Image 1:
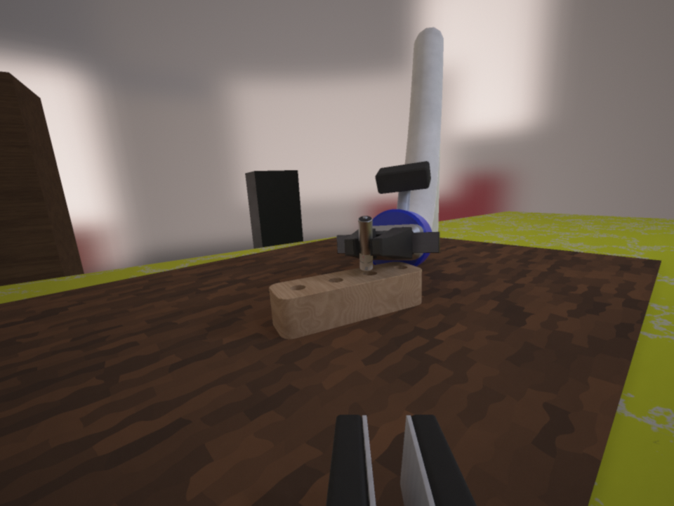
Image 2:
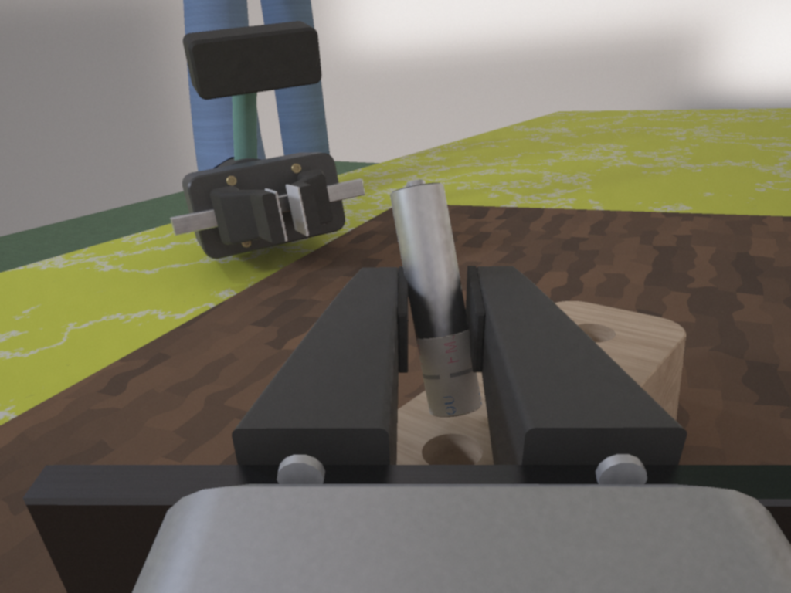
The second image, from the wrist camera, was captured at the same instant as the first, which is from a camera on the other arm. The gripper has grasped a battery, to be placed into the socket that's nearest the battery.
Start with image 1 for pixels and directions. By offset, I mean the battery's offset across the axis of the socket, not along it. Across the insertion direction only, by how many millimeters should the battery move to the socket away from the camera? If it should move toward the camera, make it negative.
+4.1 mm
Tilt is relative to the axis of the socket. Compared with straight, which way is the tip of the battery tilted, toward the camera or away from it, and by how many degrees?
Away from the camera, 19.1°
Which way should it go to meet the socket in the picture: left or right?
Right
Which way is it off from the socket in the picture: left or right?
Left
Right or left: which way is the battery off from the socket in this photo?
It's off to the left.
